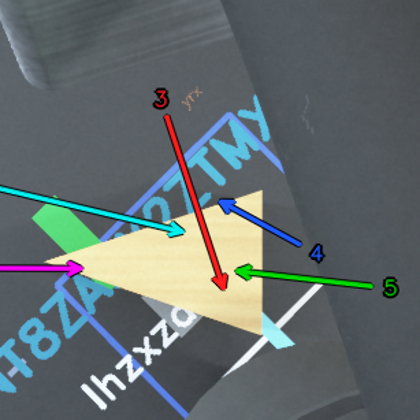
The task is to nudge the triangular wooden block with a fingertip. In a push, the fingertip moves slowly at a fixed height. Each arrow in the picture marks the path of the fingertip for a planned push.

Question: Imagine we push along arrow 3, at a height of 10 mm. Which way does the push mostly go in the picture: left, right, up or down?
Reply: down

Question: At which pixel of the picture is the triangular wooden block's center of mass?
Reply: [185, 262]

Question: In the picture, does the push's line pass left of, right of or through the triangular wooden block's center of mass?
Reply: Right of it

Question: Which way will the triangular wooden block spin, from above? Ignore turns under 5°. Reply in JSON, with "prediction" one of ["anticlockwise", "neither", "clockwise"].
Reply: {"prediction": "clockwise"}
